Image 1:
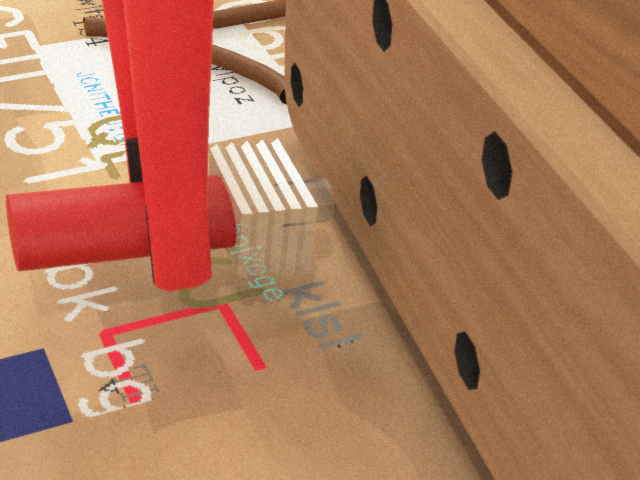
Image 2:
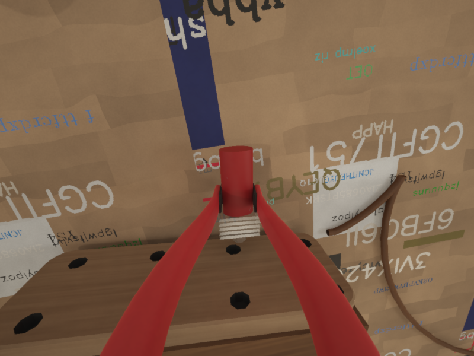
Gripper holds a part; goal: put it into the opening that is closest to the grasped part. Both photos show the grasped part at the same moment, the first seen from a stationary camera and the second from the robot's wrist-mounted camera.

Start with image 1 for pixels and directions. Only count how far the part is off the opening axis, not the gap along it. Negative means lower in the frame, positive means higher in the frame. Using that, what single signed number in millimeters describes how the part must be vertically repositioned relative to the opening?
-1 mm
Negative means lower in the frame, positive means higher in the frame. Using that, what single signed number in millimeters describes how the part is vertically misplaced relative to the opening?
+1 mm
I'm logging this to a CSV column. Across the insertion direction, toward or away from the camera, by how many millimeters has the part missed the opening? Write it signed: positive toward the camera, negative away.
-4
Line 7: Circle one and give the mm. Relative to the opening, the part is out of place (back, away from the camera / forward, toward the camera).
Back, away from the camera, 4 mm
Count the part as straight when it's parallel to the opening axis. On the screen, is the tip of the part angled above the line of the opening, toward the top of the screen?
No
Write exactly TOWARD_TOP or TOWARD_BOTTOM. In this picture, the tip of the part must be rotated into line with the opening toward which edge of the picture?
TOWARD_TOP
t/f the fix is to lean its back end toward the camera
false
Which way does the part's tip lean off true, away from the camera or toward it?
Away
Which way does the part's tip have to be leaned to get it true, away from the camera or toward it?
Toward
